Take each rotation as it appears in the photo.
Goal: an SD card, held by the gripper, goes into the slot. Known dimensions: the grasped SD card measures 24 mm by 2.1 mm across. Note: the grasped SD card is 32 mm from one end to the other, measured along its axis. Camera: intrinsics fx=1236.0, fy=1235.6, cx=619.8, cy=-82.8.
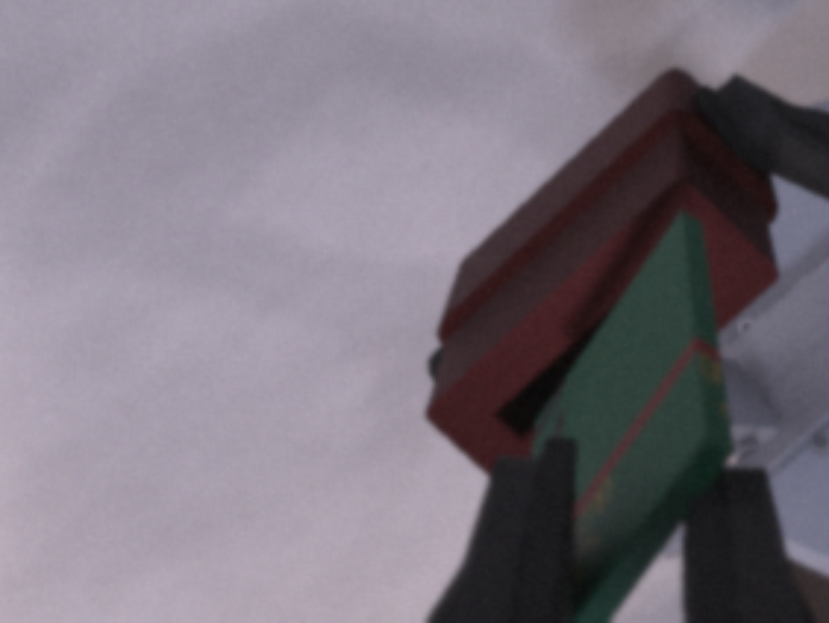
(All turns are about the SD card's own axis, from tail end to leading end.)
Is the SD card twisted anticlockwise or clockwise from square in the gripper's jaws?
clockwise
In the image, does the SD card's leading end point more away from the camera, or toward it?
away
